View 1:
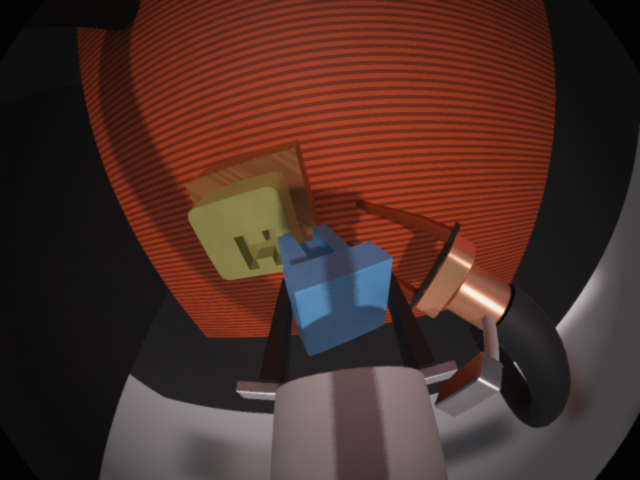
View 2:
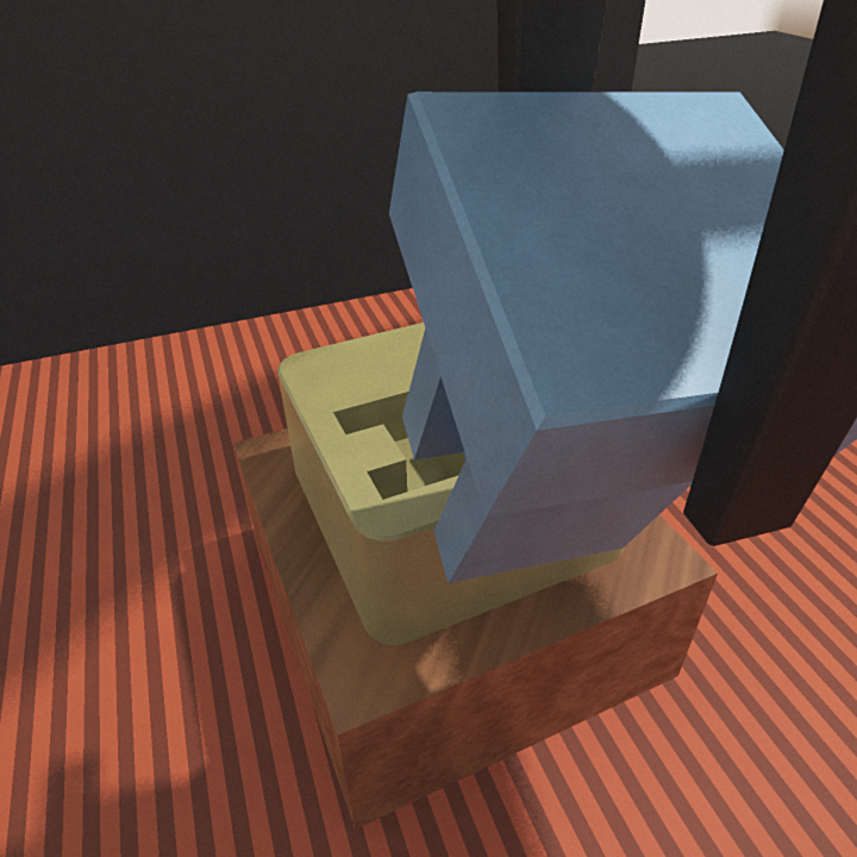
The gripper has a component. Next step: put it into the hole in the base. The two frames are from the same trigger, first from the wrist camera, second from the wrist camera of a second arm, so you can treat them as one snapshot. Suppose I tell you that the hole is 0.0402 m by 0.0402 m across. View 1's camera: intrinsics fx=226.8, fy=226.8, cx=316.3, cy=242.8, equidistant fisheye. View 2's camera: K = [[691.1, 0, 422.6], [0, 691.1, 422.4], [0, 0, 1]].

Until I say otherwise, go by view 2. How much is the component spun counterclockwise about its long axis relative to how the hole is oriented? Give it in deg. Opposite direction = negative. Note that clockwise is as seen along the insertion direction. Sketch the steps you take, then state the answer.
Across its tip, its midline runs from (426, 495) to (585, 469)
Matched to the hole, that would run from (430, 506) to (580, 459)
So it's rolled about 8° clockwise
Answer: -8

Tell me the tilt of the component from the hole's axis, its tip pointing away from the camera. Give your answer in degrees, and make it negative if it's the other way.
19

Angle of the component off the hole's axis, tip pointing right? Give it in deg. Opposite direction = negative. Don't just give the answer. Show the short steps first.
Tip at (508, 482)
50 mm back along its center line: (590, 343)
If it were straight, that would be at (525, 277)
The difference has a component of 58.4 px right
At about 5.92 px/mm, that's 58.4 / 5.92 = 9.9 mm
Its rear end leans asin(9.9 / 50) = 11° that way, so its tip points left
Answer: -11

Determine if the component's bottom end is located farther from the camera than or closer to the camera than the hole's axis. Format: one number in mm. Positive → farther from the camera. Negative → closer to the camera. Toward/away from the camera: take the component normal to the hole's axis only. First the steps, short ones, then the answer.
View 2: tip at (508, 482), hole at (422, 432)
View 1: tip at (304, 251), hole at (260, 250)
Let g be the gap along the axis, d the offset away from view 2's camera, and s the offset to the right in view 2
s ≈ 21.6 mm
In view 2 it looks -11.4 mm out along the axis: 0.77 g + 0.63 d - 0.05 s = -11.4
In view 1 it looks 34.4 mm across the axis (right is positive): -0.99 d - 0.13 s = 34.4
Solving: g = 17.3 mm, d = -37.6 mm
Answer: -37.6
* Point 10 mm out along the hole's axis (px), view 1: (258, 257)
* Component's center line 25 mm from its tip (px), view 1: (315, 267)
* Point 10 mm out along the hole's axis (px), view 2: (422, 404)
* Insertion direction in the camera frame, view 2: [0.02, 0.78, 0.62]
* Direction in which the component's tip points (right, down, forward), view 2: [-0.16, 0.52, 0.84]
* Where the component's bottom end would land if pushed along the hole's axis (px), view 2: (504, 534)
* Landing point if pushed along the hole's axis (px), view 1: (305, 240)
